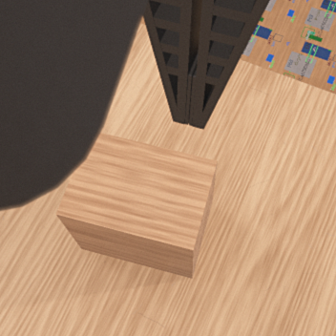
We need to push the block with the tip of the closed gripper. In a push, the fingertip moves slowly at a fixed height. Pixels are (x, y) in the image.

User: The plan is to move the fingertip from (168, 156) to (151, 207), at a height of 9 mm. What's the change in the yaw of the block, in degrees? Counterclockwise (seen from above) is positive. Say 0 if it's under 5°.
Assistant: 0
